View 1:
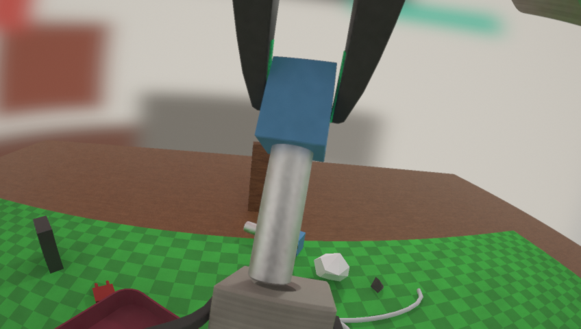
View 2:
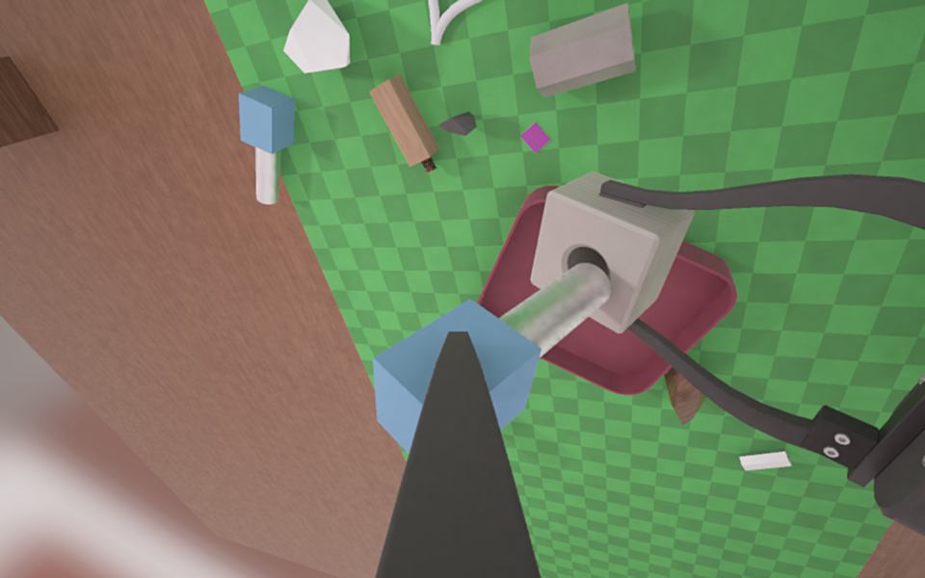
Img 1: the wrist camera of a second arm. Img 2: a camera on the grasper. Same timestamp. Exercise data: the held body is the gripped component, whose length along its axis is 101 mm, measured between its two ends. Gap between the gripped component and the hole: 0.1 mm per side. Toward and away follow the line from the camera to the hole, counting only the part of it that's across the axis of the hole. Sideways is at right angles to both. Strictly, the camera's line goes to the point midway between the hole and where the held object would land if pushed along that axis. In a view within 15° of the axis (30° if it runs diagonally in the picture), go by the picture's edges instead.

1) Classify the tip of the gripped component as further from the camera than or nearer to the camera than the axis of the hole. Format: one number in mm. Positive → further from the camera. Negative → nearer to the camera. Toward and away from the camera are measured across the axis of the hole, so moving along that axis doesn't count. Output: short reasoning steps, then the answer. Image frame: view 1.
View 1: tip at [269, 279], hole at [276, 283]
View 2: tip at [590, 283], hole at [584, 269]
Let g be the gap along the axis, d the offset away from view 1's camera, and s the offset to the right in view 1
s ≈ -3.6 mm
In view 1 it looks 1.4 mm out along the axis: 0.97 g + 0.25 d = 1.4
In view 2 it looks 6.2 mm across the axis (down is positive): -0.8 d - 0.6 s = 6.2
Solving: g = 2.7 mm, d = -5.0 mm
Answer: -5.0
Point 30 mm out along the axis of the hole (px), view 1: [287, 222]
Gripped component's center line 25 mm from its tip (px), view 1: [278, 226]
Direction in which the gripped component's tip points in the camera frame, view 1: [-0.18, 0.97, -0.19]
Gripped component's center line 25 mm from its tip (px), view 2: [557, 309]
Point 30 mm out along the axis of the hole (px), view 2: [544, 298]
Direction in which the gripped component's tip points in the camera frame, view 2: [0.70, -0.40, 0.59]
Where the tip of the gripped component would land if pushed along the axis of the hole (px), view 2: [593, 281]
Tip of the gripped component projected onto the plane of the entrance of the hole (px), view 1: [268, 284]
